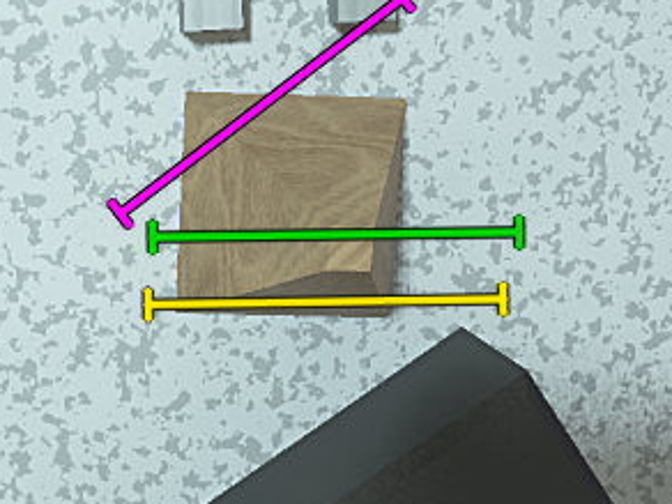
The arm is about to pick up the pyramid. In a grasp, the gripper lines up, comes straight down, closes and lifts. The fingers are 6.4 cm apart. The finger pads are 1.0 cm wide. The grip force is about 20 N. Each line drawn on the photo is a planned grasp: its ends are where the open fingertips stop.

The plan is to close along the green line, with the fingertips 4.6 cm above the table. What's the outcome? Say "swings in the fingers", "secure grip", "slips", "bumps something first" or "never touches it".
secure grip
